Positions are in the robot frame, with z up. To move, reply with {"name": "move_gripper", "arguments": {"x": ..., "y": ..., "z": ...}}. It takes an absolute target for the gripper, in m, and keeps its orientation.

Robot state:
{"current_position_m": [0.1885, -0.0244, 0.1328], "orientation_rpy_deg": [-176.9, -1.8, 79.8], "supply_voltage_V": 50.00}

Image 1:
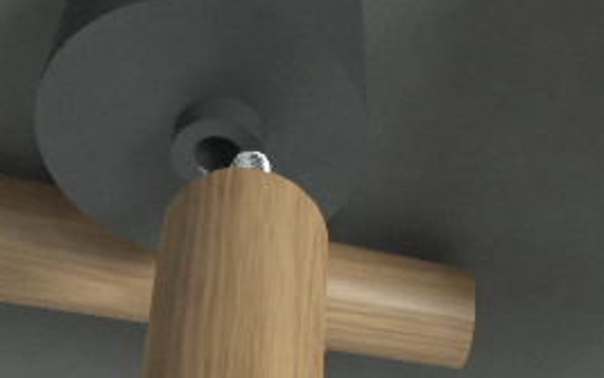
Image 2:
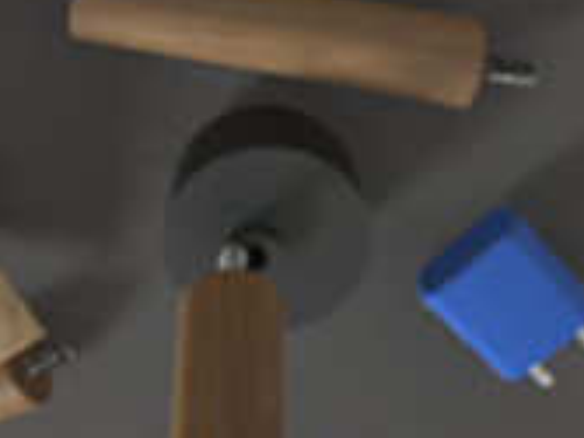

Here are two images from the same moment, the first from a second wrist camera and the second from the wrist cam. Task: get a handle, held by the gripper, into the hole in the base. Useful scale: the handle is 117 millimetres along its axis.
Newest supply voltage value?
50.00 V

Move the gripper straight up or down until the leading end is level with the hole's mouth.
{"name": "move_gripper", "arguments": {"x": 0.1885, "y": -0.0244, "z": 0.1322}}
